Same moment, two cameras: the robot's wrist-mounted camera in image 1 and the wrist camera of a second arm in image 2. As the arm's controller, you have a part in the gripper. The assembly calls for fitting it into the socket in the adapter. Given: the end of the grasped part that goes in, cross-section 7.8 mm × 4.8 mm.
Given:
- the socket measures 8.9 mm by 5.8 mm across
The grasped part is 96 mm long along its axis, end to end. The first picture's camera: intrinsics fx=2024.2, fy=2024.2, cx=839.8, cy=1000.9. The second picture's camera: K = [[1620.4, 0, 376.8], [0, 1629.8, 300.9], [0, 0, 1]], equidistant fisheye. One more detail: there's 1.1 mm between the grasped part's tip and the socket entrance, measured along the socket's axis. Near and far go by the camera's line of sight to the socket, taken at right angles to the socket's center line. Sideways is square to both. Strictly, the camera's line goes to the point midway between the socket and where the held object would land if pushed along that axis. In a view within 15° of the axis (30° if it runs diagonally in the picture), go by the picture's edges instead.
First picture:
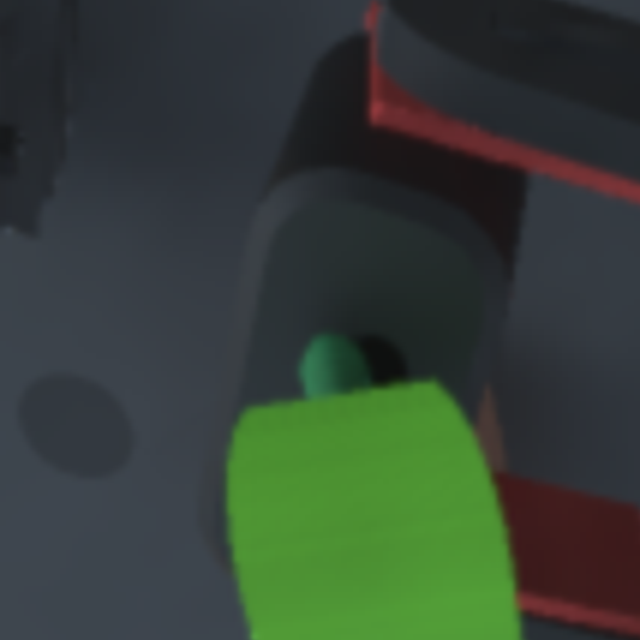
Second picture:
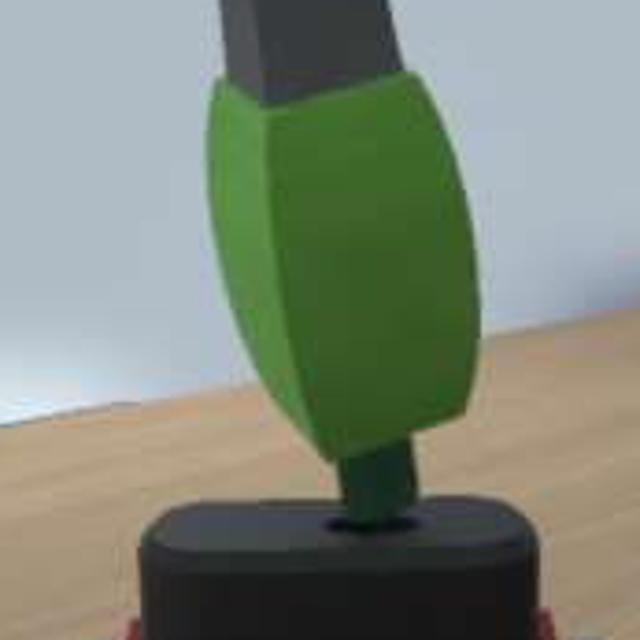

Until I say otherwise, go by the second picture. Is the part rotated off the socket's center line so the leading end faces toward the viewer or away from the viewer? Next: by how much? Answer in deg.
Away, 17°
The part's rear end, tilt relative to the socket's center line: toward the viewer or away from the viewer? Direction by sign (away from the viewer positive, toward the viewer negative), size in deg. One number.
-17
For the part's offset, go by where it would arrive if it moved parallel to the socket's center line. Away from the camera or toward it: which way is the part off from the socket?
away
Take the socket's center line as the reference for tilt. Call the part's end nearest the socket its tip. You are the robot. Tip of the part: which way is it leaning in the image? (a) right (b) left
a
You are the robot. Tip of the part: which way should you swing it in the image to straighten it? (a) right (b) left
b
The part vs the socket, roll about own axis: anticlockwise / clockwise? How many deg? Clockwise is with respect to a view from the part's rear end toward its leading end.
Anticlockwise, 21°
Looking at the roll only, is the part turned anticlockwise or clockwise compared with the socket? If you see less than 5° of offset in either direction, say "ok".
Anticlockwise
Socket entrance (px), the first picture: x=367, y=390
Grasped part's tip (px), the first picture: x=335, y=374
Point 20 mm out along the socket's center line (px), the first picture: x=330, y=529
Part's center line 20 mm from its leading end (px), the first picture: x=374, y=562
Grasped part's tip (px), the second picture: x=382, y=505
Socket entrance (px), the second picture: x=371, y=524
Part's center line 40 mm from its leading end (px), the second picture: x=317, y=99
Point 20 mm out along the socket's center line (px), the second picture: x=367, y=309
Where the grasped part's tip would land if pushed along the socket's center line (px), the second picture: x=382, y=516
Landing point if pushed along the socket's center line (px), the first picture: x=337, y=367
